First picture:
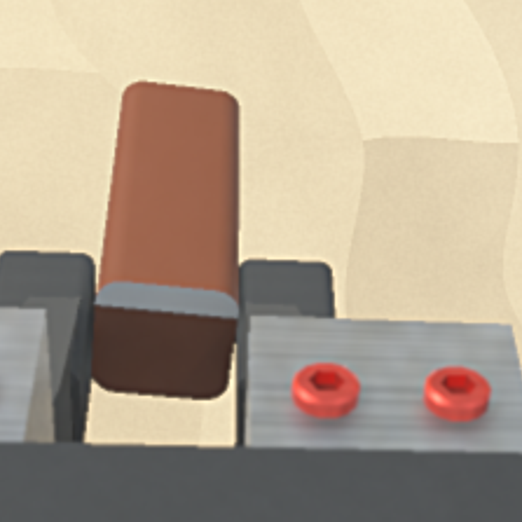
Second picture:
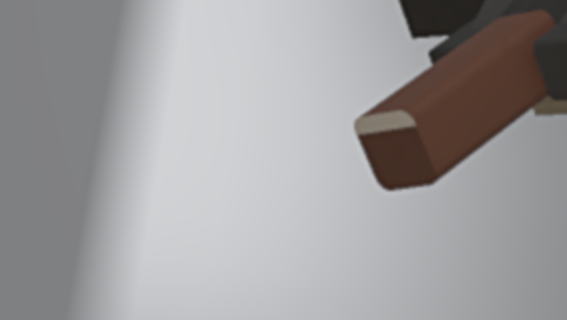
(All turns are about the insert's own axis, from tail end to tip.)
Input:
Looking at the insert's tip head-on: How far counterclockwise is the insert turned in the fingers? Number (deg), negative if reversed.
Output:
5
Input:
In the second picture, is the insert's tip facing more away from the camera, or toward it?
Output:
Toward
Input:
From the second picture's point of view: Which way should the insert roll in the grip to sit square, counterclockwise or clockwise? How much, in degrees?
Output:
5° clockwise
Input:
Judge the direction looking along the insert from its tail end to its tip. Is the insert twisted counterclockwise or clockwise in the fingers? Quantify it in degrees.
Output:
5° clockwise
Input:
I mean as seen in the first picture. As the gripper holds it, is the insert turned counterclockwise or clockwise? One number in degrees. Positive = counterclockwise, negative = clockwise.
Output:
-5
